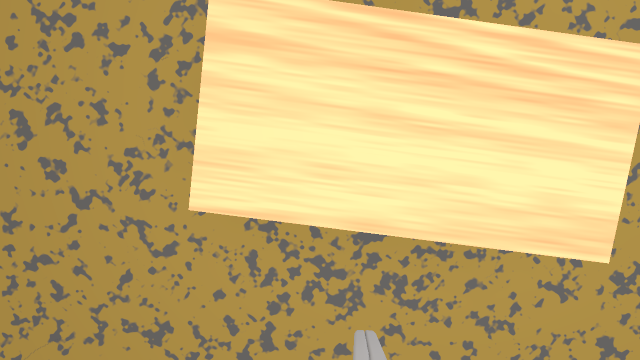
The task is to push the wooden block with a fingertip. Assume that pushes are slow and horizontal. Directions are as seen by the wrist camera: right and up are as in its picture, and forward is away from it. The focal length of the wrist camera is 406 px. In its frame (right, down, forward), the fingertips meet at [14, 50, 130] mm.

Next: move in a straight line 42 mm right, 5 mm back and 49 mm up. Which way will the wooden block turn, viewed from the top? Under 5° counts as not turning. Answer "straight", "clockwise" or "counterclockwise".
counterclockwise

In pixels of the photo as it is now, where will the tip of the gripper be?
[503, 183]

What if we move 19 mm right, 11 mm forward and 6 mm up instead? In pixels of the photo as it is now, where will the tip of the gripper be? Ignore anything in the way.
[414, 305]
